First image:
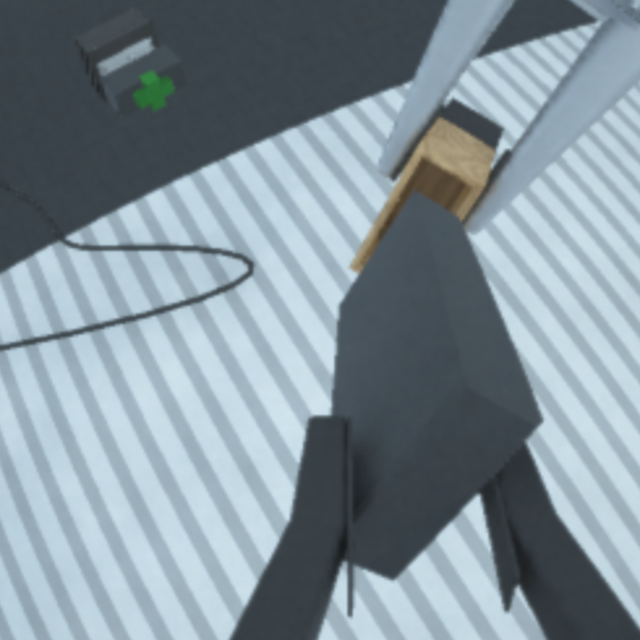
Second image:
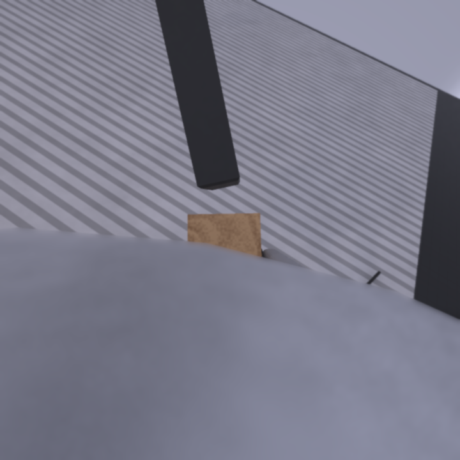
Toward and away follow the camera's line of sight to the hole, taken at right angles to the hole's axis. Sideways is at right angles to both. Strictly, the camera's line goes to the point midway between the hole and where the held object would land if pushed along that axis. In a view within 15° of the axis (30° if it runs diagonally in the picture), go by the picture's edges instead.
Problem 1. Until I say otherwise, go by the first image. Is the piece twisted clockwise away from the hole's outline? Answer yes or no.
Yes
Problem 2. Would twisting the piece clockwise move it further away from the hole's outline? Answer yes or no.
Yes
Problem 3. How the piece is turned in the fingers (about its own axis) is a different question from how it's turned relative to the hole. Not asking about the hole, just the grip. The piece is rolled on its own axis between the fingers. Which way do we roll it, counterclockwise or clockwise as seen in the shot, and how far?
Counterclockwise, 30.5°
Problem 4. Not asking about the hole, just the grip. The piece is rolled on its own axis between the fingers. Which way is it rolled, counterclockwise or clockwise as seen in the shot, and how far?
Clockwise, 30.5°
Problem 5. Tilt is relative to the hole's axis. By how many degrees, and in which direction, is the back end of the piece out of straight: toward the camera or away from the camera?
12.9°, toward the camera
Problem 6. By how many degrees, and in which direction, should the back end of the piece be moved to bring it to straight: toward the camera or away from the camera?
12.9°, away from the camera
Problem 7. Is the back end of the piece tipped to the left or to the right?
right
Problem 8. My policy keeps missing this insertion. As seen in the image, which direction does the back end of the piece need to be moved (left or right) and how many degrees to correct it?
Left, 11.9 degrees
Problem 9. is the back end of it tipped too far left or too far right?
right
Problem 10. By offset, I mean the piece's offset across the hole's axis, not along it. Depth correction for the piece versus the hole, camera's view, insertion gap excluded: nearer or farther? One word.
nearer
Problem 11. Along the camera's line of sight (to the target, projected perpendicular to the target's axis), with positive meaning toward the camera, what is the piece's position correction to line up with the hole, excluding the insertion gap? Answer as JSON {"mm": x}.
{"mm": 3.0}
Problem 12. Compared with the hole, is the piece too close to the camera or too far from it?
Too far
